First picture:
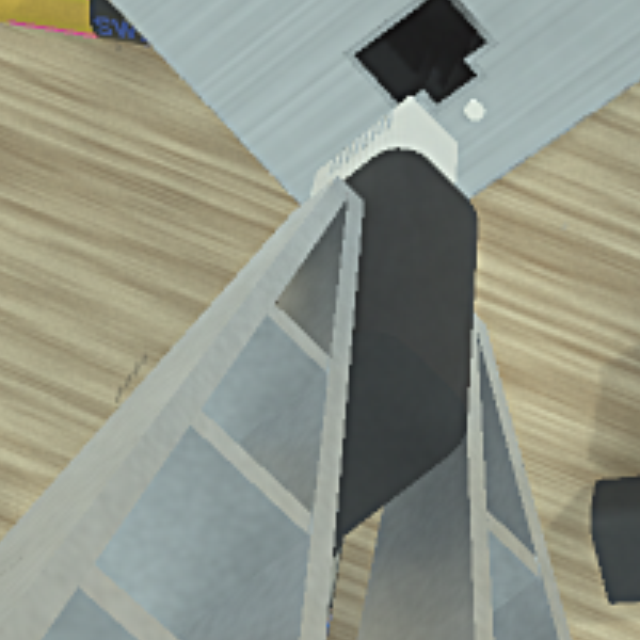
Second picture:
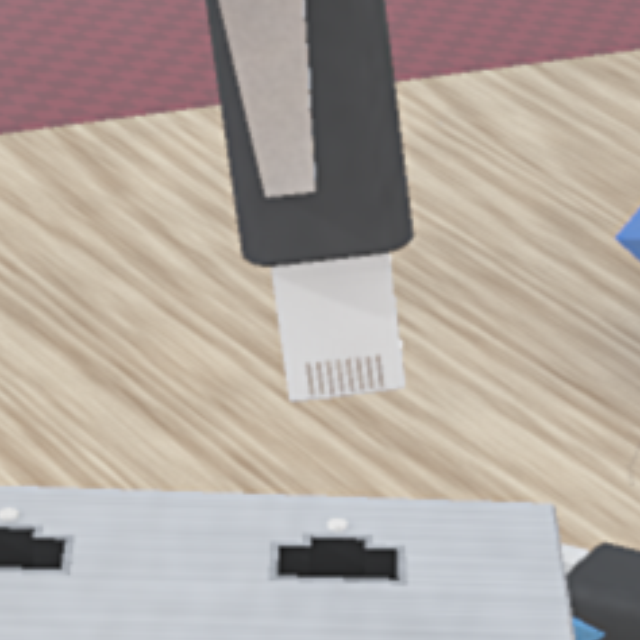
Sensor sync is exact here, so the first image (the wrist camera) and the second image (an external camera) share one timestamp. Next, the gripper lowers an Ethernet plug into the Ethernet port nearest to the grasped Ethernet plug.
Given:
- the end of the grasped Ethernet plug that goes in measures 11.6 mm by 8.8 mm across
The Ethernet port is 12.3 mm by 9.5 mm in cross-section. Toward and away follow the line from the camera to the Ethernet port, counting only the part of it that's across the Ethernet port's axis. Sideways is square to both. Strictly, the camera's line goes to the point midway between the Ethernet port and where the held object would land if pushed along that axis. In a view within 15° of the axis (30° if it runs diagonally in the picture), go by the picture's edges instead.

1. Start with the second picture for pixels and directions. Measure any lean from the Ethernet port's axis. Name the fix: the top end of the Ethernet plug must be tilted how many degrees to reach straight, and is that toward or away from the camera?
3 degrees toward the camera
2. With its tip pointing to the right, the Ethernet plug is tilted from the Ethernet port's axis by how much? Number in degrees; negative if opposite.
10
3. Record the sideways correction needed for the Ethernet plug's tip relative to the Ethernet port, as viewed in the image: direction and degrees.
Left, 10°
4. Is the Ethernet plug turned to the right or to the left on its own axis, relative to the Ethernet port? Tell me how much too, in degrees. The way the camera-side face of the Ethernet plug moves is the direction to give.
0°
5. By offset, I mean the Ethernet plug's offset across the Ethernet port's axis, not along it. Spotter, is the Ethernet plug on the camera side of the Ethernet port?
No
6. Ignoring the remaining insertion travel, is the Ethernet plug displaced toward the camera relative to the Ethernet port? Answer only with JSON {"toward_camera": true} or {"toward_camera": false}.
{"toward_camera": false}
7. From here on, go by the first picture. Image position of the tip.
(387, 157)
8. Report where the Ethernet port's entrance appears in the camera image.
(420, 48)
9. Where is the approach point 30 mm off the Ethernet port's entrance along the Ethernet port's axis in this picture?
(341, 201)
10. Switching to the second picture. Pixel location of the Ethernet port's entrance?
(338, 562)
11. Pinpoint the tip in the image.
(347, 385)
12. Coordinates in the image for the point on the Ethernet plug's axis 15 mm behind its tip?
(328, 244)
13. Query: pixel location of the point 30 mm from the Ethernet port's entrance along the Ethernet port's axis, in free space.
(350, 291)
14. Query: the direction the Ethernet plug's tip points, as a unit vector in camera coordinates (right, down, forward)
[0.08, 0.93, 0.37]
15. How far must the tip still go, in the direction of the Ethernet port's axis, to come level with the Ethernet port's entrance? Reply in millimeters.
19.0 mm
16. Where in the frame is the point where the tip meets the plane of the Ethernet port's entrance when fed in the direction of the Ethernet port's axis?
(339, 553)
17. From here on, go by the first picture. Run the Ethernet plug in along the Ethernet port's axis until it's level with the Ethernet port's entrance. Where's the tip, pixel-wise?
(432, 65)
